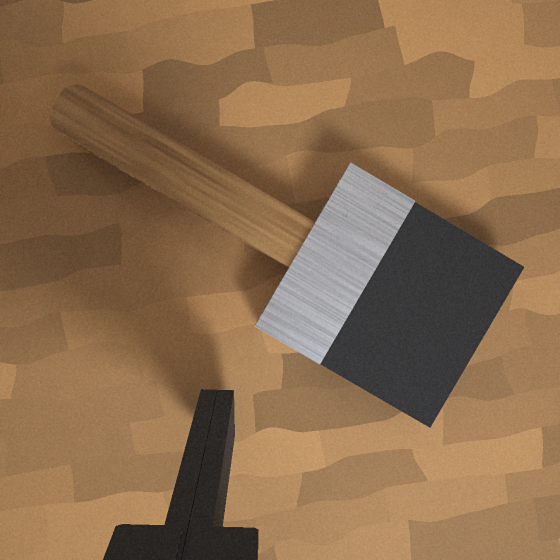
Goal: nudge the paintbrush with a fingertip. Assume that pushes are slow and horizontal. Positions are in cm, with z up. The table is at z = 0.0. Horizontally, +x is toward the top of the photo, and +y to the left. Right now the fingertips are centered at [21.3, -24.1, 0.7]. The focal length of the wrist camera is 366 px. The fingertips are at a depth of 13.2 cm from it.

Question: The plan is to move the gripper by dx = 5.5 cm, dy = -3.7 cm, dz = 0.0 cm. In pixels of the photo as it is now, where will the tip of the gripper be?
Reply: [322, 260]

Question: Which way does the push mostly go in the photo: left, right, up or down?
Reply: up

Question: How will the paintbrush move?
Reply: It slides along with almost no turn.

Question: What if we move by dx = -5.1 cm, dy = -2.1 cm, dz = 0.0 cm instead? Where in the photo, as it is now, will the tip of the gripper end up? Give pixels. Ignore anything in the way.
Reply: [277, 552]
